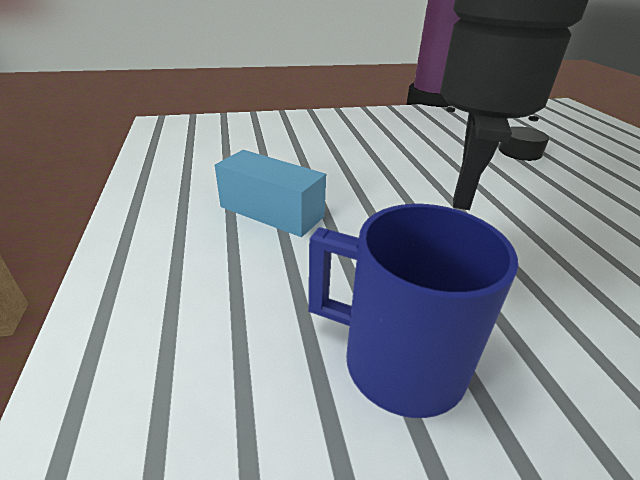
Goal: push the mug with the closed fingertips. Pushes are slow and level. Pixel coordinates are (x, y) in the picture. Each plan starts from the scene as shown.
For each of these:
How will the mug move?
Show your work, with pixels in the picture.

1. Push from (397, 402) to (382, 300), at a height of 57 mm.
Center of mass: (406, 313)
Looking along the push, its line passes 17 mm left of the center of mass.
Pushing on the left turns it clockwise.
Answer: It slides, and turns clockwise by about 15° (seen from above).

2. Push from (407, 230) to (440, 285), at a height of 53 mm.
Center of mass: (406, 313)
Looking along the push, its line passes 20 mm left of the center of mass.
Pushing on the left turns it clockwise.
Answer: It slides, and turns clockwise by about 30° (seen from above).
